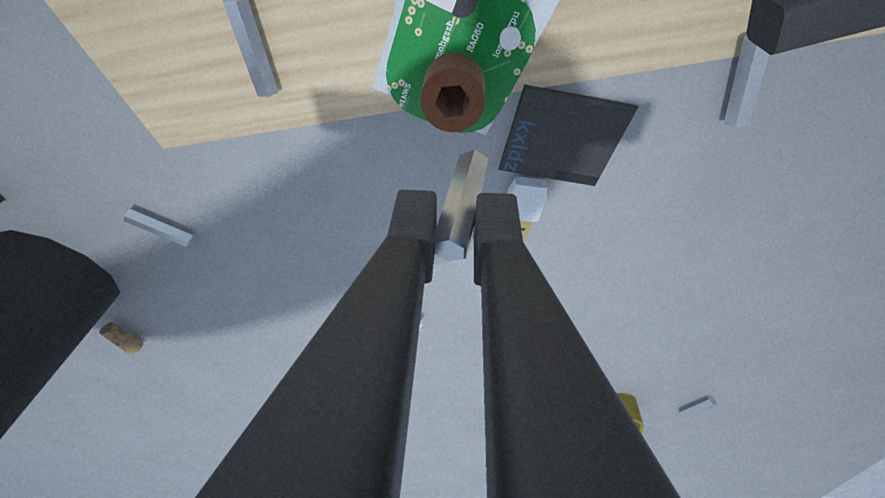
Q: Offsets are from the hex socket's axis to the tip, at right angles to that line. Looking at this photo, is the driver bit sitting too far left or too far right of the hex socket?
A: It's sitting too far right.
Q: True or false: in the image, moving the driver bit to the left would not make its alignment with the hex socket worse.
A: True
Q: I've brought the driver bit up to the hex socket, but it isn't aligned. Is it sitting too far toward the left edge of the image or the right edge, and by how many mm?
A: The right edge, 6 mm
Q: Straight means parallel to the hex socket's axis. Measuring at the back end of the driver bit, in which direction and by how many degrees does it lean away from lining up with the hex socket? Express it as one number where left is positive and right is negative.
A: +9°
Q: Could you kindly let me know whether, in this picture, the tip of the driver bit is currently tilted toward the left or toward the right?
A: The tip is tilted toward the right.
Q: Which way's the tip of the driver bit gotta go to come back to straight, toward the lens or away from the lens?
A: Away
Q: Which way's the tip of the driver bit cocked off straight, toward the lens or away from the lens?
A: Toward
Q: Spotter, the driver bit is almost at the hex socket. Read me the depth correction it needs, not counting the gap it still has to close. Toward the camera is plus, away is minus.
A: +12 mm
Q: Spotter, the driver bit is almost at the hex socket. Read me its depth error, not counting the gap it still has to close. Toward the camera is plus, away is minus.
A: -12 mm
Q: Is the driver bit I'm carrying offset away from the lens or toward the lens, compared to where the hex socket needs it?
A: It's offset away from the lens.
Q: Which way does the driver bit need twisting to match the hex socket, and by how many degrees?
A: Clockwise, 22°
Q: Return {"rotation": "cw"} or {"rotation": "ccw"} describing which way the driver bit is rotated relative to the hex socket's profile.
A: {"rotation": "ccw"}
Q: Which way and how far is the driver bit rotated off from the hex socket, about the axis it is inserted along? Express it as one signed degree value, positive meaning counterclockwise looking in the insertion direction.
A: +22°
